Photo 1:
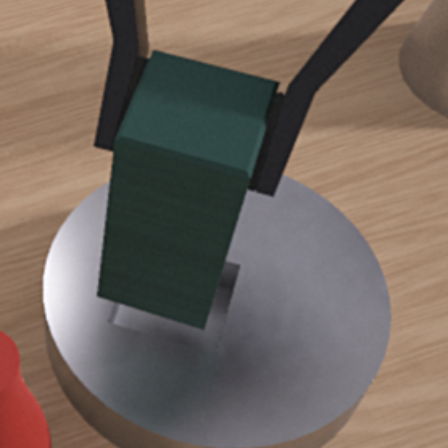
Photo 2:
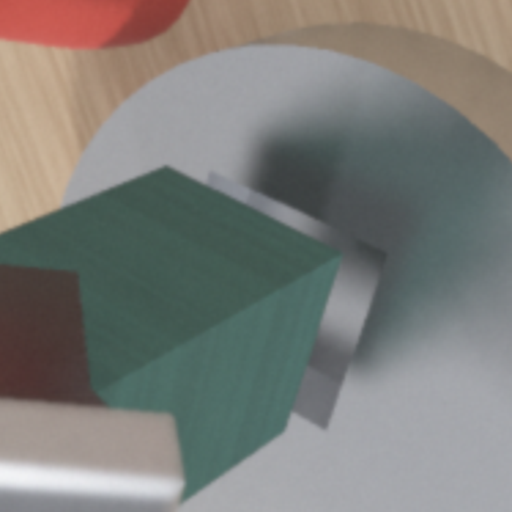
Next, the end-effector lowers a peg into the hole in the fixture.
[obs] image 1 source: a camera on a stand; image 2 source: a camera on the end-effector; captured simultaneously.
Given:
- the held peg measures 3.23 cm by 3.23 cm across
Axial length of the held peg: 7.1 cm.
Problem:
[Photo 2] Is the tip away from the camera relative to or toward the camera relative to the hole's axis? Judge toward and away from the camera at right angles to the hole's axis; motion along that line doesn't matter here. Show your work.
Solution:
Photo 2: tip at (231, 297), hole at (268, 301)
Photo 1: tip at (164, 271), hole at (175, 293)
Let g be the gap along the axis, d the offset away from photo 2's camera, and s the offset downward in photo 2
s ≈ -3.5 mm
In photo 2 it looks 4.7 mm out along the axis: 0.61 g + 0.79 d + 0.01 s = 4.7
In photo 1 it looks 5.6 mm out along the axis: 0.55 g - 0.6 d + 0.58 s = 5.6
Solving: g = 11.1 mm, d = -2.6 mm
Answer: toward

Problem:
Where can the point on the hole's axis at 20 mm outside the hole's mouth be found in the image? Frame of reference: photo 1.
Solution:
(182, 256)

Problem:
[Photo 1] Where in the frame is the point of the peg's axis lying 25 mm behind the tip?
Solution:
(175, 222)

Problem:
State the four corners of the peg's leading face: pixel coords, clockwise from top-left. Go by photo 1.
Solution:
(131, 219), (225, 247), (200, 327), (101, 296)

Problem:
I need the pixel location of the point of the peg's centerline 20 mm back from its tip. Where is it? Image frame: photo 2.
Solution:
(152, 340)

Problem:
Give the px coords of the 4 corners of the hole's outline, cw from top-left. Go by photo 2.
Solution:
(209, 170), (387, 253), (326, 431), (170, 342)

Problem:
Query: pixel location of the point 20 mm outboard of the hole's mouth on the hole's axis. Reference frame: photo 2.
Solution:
(196, 341)

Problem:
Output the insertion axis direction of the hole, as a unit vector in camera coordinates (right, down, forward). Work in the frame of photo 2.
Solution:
[0.69, -0.38, 0.62]

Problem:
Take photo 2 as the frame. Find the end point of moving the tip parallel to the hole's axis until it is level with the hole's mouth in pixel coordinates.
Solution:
(270, 276)

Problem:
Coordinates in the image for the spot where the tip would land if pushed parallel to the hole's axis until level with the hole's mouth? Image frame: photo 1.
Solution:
(161, 291)

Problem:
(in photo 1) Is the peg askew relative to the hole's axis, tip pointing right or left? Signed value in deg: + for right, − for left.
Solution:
-1

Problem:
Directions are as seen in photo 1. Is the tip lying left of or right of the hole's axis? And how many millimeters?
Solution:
4.3 mm left

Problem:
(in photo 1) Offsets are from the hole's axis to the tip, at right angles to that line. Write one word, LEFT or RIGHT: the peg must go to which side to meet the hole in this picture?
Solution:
RIGHT
